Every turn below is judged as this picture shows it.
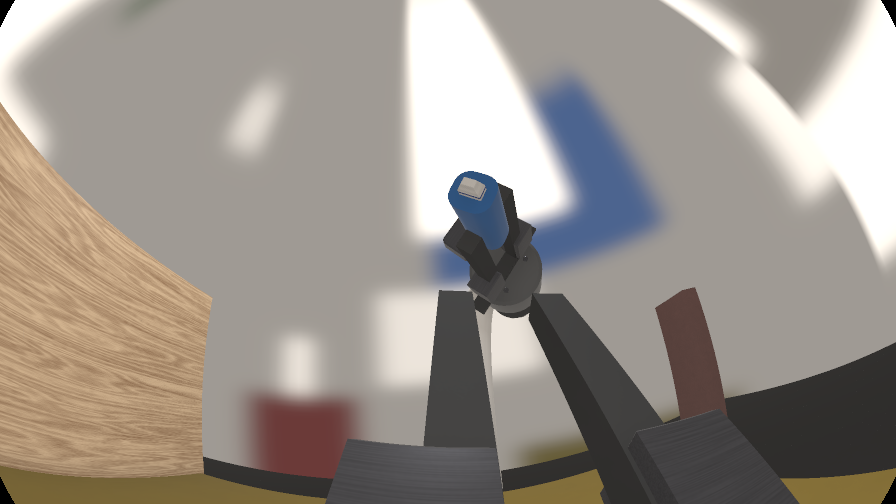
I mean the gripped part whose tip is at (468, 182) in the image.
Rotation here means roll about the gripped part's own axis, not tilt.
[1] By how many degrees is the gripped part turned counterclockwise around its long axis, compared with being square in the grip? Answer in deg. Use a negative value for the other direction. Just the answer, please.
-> 8
